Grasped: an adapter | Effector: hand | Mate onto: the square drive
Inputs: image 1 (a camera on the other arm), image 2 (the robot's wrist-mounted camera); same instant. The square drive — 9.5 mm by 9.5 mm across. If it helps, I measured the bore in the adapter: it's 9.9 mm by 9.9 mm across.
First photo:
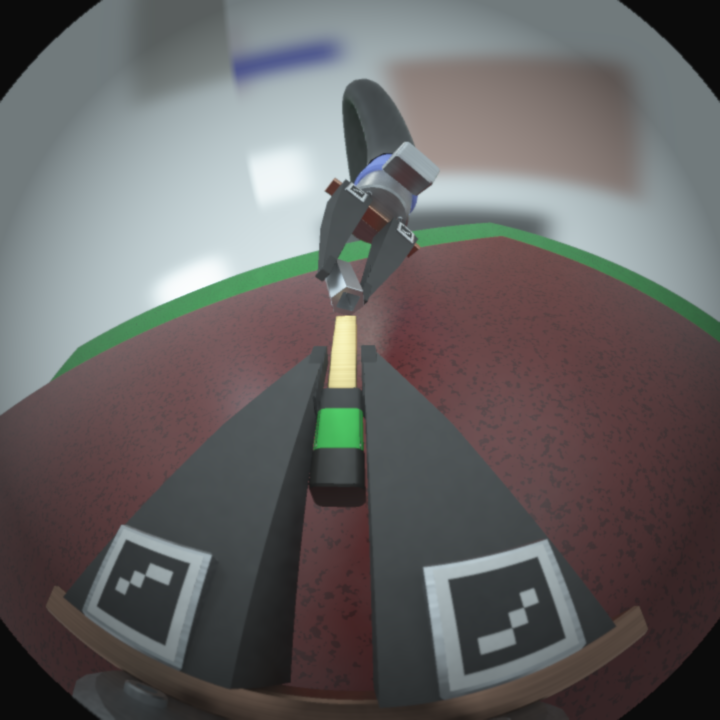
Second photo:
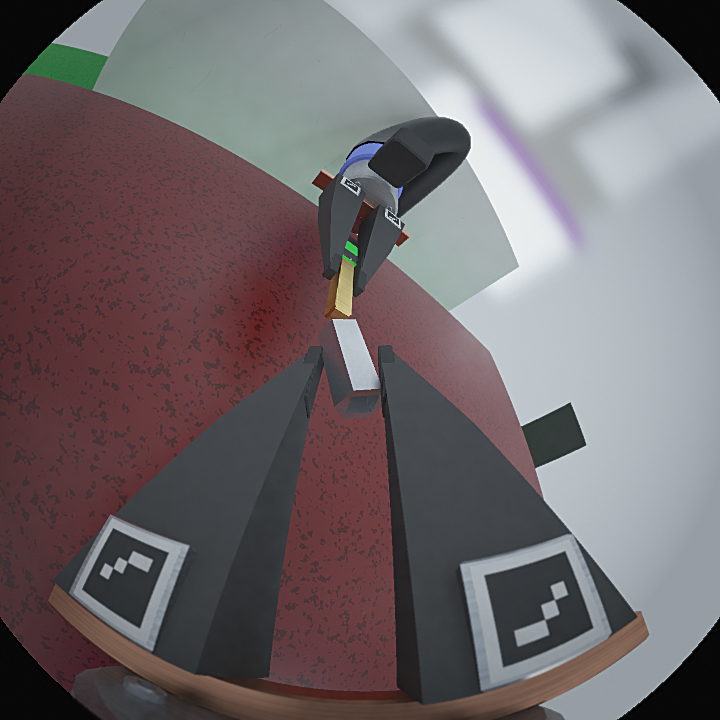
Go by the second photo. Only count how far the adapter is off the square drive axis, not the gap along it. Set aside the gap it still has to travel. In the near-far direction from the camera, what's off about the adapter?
It's too near the camera.
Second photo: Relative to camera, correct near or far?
Far
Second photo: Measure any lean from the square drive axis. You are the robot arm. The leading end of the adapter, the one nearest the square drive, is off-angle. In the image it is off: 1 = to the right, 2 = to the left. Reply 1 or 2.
2
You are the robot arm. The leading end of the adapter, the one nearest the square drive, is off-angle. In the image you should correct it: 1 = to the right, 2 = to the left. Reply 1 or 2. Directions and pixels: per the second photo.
1
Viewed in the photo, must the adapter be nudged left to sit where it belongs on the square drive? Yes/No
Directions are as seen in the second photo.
Yes
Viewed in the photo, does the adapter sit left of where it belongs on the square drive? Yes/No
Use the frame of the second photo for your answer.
No
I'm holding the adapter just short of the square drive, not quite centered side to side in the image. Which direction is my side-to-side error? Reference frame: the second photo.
Rightward.
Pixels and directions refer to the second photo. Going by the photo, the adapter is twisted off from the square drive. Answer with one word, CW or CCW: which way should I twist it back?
CW
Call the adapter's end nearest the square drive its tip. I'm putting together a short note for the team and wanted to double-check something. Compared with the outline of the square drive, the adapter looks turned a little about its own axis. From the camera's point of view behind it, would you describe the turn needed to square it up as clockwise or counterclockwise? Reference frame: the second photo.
Clockwise
